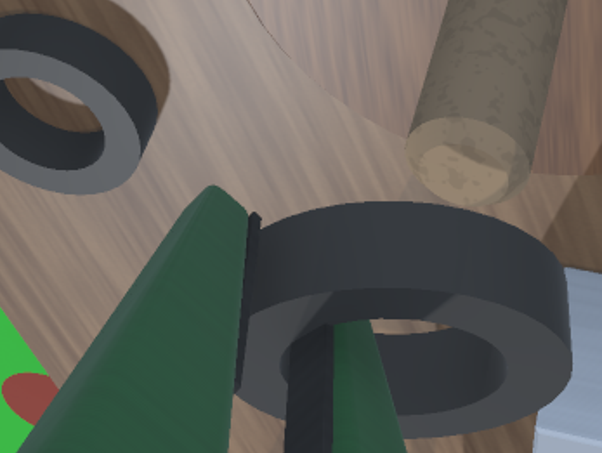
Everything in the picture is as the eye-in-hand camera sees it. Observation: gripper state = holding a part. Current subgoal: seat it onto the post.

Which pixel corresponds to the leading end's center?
(393, 285)

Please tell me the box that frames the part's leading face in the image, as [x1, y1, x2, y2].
[223, 199, 565, 358]

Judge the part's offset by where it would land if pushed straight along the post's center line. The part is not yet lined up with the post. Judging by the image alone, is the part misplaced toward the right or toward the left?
Toward the left

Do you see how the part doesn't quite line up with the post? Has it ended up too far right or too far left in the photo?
It's ended up too far left.

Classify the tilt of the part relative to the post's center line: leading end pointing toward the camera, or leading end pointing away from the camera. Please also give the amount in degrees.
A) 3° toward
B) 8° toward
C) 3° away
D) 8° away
B

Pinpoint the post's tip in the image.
(463, 175)

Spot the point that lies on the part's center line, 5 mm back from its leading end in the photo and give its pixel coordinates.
(393, 333)

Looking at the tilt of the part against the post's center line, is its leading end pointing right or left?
Left

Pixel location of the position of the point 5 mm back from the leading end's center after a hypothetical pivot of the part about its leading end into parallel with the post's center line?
(381, 327)

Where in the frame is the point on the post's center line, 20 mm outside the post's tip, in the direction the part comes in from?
(424, 327)

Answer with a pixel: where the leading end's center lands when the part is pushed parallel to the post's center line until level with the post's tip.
(431, 149)

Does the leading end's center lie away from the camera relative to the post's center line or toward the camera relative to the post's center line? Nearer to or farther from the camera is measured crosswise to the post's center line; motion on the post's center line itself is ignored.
Toward

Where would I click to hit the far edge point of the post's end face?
(455, 203)

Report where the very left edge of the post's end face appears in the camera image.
(419, 163)

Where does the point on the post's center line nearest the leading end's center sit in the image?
(428, 313)

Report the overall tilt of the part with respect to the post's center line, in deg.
16°
